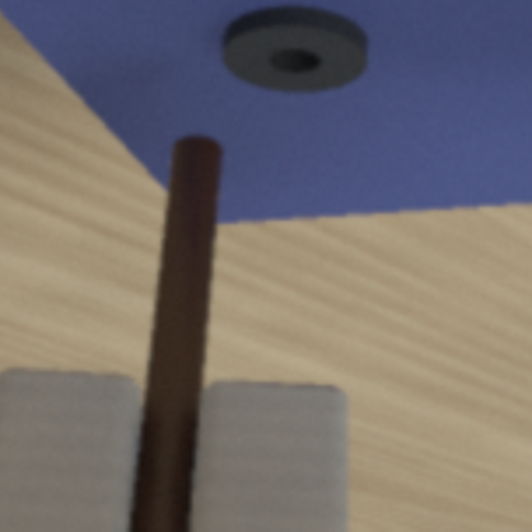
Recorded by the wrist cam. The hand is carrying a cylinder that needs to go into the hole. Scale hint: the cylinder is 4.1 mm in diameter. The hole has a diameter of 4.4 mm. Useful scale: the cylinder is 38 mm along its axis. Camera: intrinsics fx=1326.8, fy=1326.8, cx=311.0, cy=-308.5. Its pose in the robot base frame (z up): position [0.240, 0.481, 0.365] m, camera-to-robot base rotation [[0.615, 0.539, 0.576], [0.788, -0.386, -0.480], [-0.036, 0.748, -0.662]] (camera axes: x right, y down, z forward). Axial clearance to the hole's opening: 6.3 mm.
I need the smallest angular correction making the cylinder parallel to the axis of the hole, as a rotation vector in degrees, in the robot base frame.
[6, 7, 0]
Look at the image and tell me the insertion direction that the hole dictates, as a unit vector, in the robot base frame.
[0.00, 0.00, -1.00]
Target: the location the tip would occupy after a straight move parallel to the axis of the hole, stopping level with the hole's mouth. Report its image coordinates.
(205, 74)
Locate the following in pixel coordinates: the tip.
(197, 149)
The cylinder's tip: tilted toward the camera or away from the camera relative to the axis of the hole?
away
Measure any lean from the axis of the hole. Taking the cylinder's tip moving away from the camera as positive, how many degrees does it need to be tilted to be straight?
-9°
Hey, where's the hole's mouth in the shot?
(294, 61)
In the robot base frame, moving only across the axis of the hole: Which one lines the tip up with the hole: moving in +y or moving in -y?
+y
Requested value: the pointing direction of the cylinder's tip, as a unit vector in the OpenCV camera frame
[0.02, -0.64, 0.77]
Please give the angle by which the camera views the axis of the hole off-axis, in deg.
64°
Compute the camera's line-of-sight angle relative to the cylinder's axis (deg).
59°
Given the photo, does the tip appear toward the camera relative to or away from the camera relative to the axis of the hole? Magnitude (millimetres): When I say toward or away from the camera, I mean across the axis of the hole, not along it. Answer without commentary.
away, 3.6 mm
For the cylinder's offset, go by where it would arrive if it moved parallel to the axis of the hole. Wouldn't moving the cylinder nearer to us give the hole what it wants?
Yes
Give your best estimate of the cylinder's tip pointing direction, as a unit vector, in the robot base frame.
[0.12, -0.11, -0.99]
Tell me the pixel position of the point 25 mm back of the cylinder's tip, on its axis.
(163, 492)
